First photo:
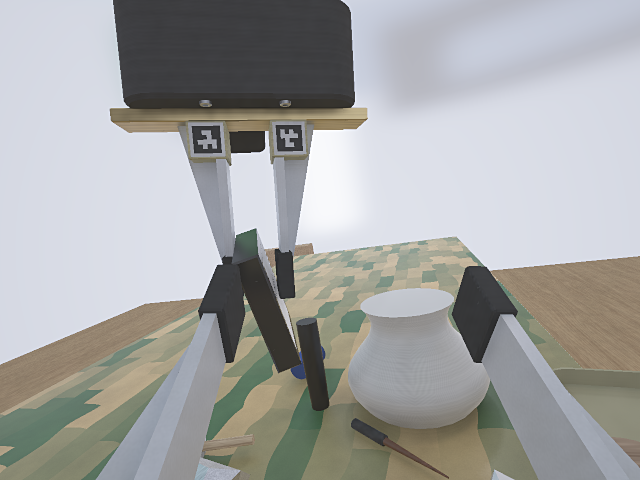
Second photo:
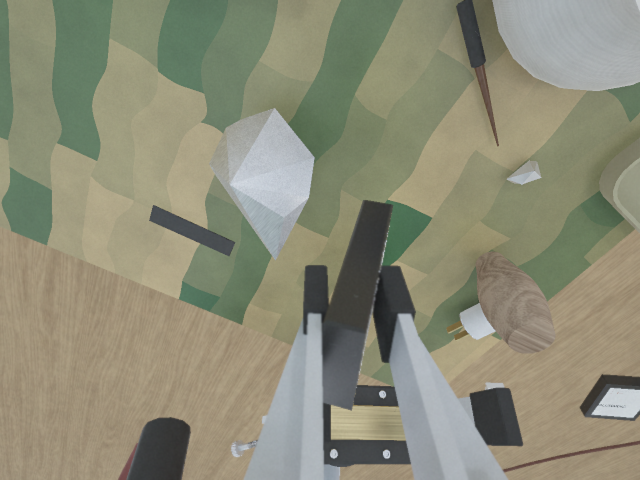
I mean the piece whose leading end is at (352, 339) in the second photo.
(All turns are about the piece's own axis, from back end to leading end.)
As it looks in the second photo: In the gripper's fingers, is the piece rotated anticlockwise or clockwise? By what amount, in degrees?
clockwise, 16°
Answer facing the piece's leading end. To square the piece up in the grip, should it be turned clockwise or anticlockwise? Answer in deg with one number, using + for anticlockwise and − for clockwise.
-16
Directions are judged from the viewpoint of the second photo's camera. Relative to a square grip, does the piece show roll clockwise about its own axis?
yes
